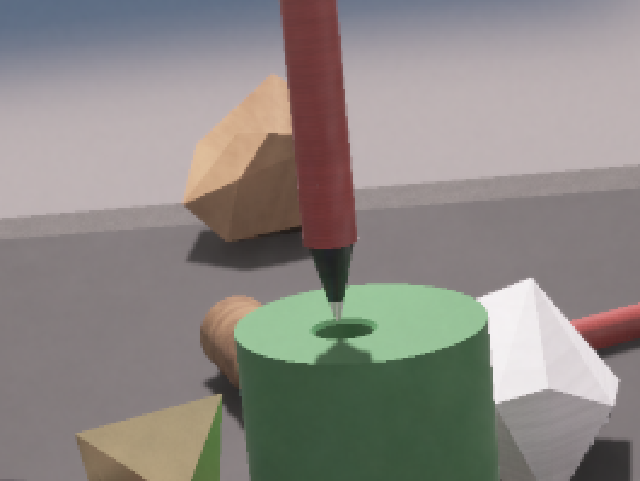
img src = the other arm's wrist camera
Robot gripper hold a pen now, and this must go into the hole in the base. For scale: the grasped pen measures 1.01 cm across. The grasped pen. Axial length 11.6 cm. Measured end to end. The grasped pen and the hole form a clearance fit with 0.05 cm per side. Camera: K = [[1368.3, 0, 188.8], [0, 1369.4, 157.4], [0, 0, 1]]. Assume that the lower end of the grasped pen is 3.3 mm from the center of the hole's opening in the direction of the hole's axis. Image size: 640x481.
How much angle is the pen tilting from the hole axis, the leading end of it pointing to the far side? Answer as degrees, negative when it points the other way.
0
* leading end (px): (337,319)
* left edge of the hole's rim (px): (314,330)
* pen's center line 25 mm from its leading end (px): (325,188)
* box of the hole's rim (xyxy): [314, 319, 373, 338]
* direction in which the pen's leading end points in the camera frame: [0.11, 0.98, 0.19]
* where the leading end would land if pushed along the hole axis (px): (339,336)
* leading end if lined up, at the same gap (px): (342,311)
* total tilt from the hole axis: 0 deg
